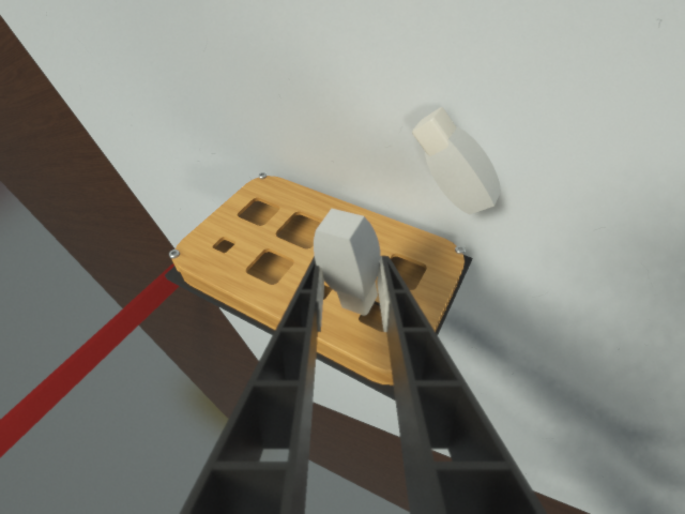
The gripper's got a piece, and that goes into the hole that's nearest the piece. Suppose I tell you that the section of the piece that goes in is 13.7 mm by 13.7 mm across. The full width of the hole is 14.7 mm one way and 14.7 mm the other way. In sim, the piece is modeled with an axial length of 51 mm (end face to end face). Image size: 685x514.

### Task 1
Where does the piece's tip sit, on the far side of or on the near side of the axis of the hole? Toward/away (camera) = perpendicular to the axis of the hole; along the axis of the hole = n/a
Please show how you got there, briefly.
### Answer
Tip at x=359, y=300, hole at x=377, y=315
Gap along the axis ≈ 13.1 mm
Pushed straight in, it lands at x=358, y=316
Its miss has a component of 2.3 px to the near side
Scale that way ≈ 1.74 px/mm
Offset = 2.3 / 1.74 = 1.3 mm
Final answer: near side

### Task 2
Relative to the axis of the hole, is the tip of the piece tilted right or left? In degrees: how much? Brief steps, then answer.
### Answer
Tip at x=359, y=300
50 mm back along its center line: x=340, y=225
If it were straight, that would be at x=364, y=222
The difference has a component of 23.1 px left
At about 2.71 px/mm, that's 23.1 / 2.71 = 8.5 mm
Its back end leans asin(8.5 / 50) = 10° that way, so its tip points right
Final answer: right, 10 degrees

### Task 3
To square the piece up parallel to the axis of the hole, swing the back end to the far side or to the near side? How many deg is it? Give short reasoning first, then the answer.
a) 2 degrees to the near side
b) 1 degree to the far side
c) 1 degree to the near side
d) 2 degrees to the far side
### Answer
Tip at x=359, y=300
50 mm back along its center line: x=340, y=225
If it were straight, that would be at x=364, y=222
The difference has a component of 3.3 px to the near side
At about 1.9 px/mm, that's 3.3 / 1.9 = 1.7 mm
Its back end leans asin(1.7 / 50) = 2° that way, so its tip points to the far side
Final answer: d

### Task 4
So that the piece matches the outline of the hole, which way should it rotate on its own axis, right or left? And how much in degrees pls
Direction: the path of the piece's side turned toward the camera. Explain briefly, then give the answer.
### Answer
Across its tip, its midline runs from x=347, y=296 to x=372, y=304
Matched to the hole, that would run from x=347, y=296 to x=372, y=305
So it's rolled about 1° right
Final answer: left, 1 degree

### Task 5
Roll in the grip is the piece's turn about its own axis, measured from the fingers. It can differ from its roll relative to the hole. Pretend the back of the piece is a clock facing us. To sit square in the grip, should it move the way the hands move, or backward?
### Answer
It should move backward, 28°.

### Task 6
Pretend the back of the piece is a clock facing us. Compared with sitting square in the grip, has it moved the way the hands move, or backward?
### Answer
It has moved the way the hands move, 28°.

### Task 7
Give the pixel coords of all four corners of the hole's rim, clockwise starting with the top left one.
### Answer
x=370, y=298, x=397, y=310, x=384, y=333, x=356, y=320

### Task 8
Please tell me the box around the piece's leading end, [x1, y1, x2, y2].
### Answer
[340, 285, 378, 316]

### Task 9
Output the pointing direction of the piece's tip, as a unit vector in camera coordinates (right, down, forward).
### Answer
[0.17, 0.64, 0.75]

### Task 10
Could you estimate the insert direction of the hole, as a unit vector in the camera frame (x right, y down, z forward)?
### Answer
[0.00, 0.66, 0.75]
